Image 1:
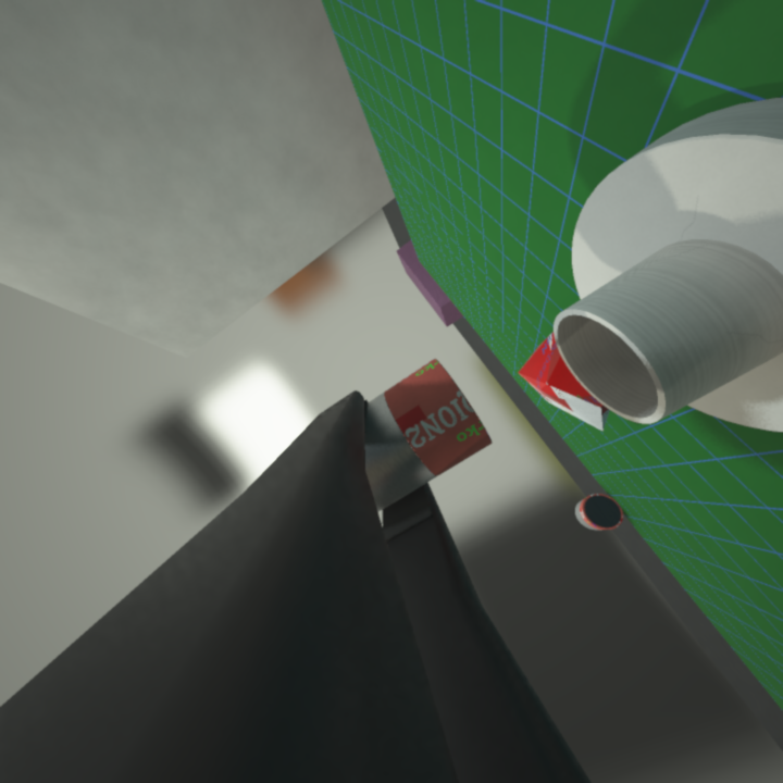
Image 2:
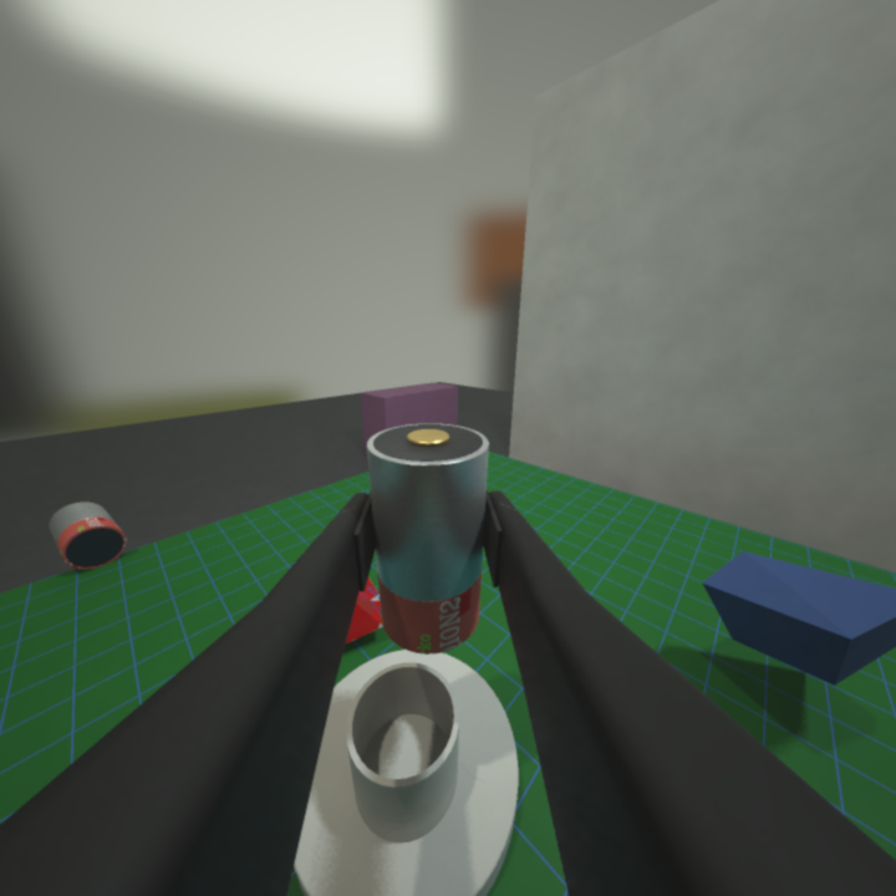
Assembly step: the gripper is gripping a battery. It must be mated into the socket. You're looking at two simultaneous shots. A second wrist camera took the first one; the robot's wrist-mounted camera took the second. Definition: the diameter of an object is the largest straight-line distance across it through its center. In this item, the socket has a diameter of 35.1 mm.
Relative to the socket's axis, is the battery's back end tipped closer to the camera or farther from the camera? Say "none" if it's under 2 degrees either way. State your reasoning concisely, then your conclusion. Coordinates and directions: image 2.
Tip at [430, 609]
50 mm back along its center line: [428, 476]
If it were straight, that would be at [428, 474]
The difference has a component of 1.7 px closer to the camera
At about 1.43 px/mm, that's 1.7 / 1.43 = 1.2 mm
Its back end leans asin(1.2 / 50) = 1° that way, so its tip points farther from the camera
Final answer: none
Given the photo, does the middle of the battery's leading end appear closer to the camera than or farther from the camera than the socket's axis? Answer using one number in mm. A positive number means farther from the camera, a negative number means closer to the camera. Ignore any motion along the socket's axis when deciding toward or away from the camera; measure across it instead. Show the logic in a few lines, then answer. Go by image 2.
Image 2: tip at [430, 609], socket at [403, 714]
Image 1: tip at [462, 399], socket at [599, 366]
Let g be the gap along the axis, d the offset away from image 2's camera, and s the offset to the right in image 2
s ≈ 10.4 mm
In image 2 it looks 26.4 mm out along the axis: 0.53 g + 0.85 d - 0.06 s = 26.4
In image 1 it looks 35.3 mm out along the axis: 0.91 g + 0.35 d - 0.2 s = 35.3
Solving: g = 37.9 mm, d = 8.1 mm
Final answer: 8.1
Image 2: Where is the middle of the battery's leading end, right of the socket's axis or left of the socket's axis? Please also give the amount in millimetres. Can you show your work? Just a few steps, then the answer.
Tip at [430, 609], socket at [403, 714]
Gap along the axis ≈ 37.7 mm
Pushed straight in, it lands at [431, 687]
Its miss has a component of 28.8 px right
Scale that way ≈ 2.78 px/mm
Offset = 28.8 / 2.78 = 10.4 mm
Final answer: Right, 10.4 mm
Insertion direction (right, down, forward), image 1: [0.83, -0.54, -0.15]
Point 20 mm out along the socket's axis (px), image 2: [401, 673]
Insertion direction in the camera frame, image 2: [-0.01, 0.94, 0.33]
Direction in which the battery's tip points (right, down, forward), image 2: [-0.01, 0.94, 0.35]
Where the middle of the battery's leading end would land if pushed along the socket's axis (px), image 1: [568, 334]
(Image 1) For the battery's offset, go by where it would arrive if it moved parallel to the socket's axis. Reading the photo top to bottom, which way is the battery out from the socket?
Toward the top
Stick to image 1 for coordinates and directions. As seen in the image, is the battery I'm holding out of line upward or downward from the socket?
upward
